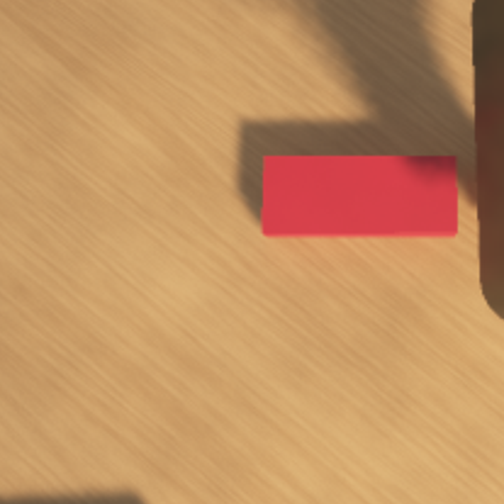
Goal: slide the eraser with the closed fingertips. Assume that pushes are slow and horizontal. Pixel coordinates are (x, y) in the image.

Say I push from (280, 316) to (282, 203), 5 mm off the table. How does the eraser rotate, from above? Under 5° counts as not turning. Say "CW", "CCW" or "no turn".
CW
